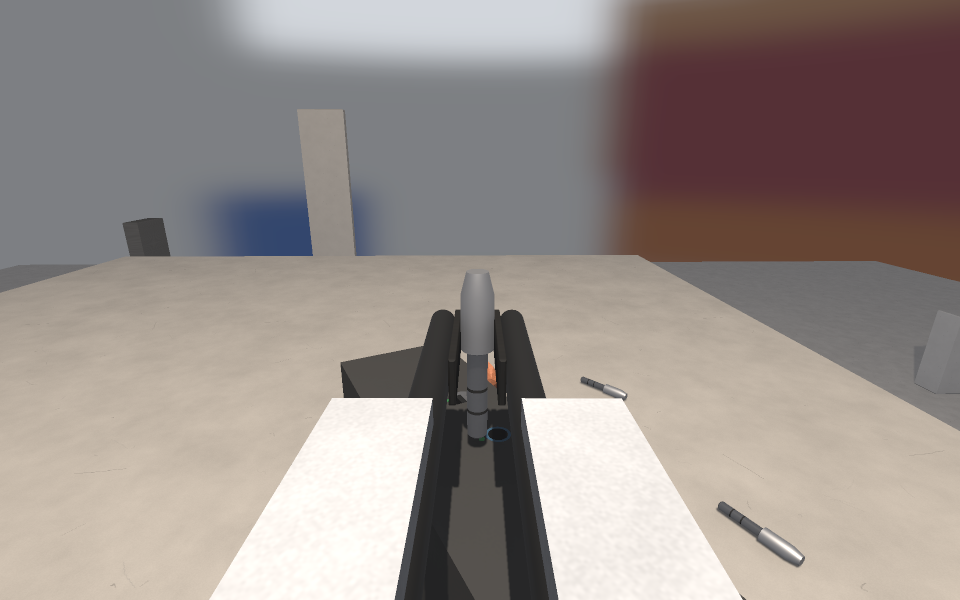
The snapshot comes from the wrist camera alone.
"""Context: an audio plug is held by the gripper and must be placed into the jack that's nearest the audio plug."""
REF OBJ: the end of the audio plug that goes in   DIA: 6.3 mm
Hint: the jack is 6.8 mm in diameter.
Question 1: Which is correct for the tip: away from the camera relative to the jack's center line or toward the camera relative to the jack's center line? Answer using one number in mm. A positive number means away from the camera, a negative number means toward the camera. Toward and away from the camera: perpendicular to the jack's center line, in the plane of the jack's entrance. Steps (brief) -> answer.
Tip at (477, 434), jack at (497, 434)
Gap along the axis ≈ 3.8 mm
Pushed straight in, it lands at (477, 444)
Its miss has a component of 11.1 px toward the camera
Scale that way ≈ 1.81 px/mm
Offset = 11.1 / 1.81 = 6.1 mm
Answer: -6.1
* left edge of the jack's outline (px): (487, 434)
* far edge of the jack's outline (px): (497, 428)
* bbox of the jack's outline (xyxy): [488, 428, 507, 440]
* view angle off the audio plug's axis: 56°
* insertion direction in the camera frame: [0.00, 0.95, 0.30]
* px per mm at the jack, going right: 3.0
